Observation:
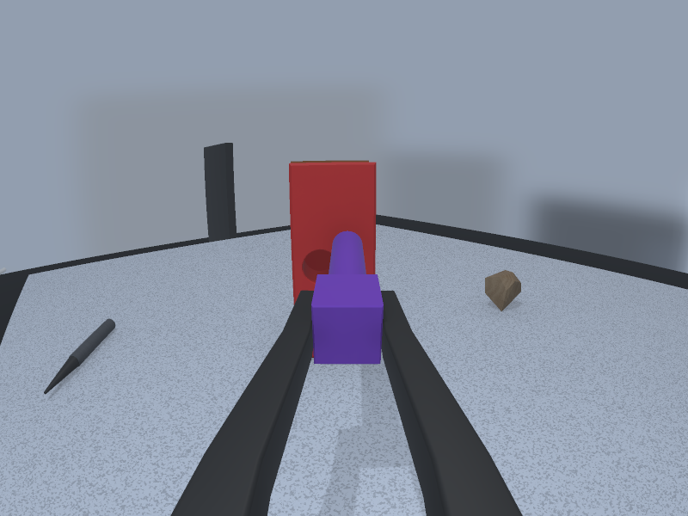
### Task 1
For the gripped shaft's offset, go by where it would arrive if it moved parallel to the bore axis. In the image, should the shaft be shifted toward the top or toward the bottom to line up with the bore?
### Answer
Toward the bottom
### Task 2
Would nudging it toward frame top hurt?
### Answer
Yes
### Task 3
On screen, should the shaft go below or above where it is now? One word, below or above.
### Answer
below
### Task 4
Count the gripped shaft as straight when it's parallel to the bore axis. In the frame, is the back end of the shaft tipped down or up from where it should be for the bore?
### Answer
down
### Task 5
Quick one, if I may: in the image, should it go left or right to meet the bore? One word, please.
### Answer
left
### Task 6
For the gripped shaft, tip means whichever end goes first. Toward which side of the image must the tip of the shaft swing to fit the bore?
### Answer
Left
